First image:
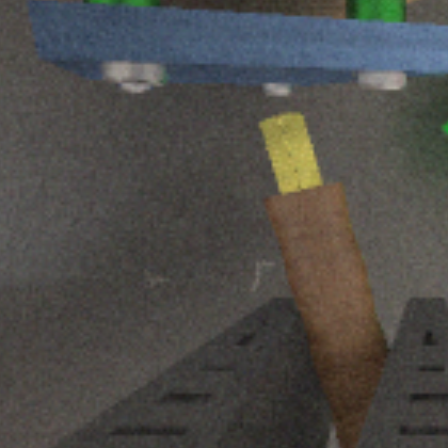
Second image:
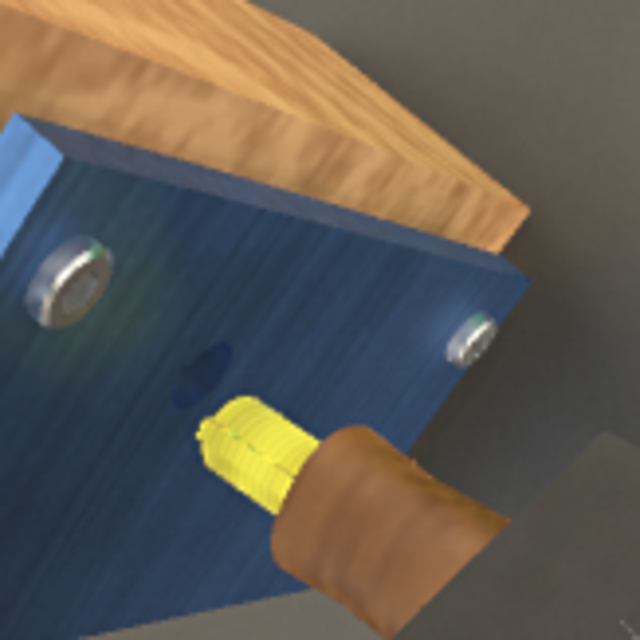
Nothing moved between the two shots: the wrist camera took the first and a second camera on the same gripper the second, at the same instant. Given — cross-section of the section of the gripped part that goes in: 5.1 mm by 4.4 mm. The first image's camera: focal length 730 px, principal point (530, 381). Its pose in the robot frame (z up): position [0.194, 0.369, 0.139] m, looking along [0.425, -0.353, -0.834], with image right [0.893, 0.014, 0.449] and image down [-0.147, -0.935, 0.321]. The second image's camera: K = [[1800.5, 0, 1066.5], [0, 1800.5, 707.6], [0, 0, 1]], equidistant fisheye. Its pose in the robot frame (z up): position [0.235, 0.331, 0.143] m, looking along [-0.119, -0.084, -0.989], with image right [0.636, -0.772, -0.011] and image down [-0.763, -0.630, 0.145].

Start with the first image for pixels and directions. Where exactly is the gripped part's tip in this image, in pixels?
(281, 119)
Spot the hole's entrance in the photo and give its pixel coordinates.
(281, 77)
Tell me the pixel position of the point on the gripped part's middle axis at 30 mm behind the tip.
(361, 389)
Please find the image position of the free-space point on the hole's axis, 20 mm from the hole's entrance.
(299, 264)
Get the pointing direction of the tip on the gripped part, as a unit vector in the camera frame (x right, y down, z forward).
[-0.23, -0.95, -0.23]
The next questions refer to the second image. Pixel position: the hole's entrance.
(202, 376)
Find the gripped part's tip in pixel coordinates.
(231, 432)
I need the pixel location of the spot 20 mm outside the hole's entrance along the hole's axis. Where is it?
(464, 604)
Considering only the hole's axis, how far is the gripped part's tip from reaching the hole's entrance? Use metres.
0.0042 m
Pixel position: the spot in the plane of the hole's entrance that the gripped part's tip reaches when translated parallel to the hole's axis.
(179, 386)
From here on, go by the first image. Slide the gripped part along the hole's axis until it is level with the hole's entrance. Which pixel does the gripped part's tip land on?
(277, 76)
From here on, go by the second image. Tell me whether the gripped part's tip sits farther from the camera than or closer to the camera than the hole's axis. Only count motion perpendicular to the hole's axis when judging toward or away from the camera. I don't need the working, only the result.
closer
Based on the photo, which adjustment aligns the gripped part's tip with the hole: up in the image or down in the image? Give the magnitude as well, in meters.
up, 0.0012 m
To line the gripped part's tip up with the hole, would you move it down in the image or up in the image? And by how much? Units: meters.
up, 0.0012 m
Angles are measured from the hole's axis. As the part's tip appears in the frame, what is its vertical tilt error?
Tip tilted down
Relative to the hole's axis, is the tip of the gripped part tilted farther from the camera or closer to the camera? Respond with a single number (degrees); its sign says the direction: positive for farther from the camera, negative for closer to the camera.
15
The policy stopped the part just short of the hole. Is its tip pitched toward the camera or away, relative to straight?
Its tip is pitched away from the camera.
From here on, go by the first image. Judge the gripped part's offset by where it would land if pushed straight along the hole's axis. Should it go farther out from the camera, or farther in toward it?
Farther out from the camera, 1.9 mm.
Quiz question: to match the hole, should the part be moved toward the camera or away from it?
Away from it
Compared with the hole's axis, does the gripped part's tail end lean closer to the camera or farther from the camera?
closer
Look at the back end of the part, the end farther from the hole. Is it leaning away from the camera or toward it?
Toward it
